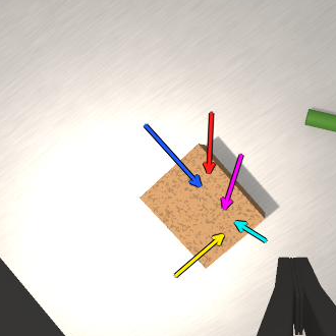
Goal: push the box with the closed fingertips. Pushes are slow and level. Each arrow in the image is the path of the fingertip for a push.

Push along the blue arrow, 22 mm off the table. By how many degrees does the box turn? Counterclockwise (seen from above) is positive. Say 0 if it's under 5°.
-11
